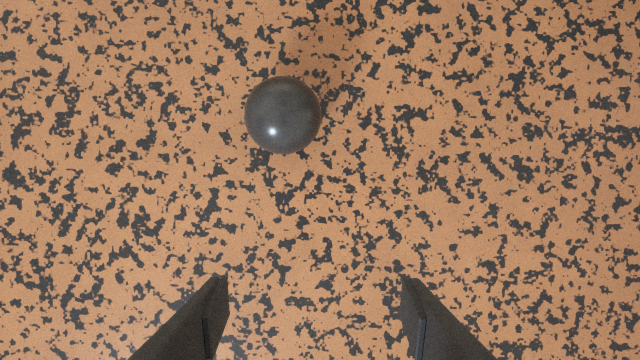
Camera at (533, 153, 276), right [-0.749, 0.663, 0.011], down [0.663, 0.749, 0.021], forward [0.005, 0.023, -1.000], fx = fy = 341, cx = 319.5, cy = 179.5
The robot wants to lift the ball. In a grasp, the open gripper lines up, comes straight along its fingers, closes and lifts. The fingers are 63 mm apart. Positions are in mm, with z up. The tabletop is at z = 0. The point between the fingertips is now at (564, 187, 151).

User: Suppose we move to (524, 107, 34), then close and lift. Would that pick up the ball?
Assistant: Yes
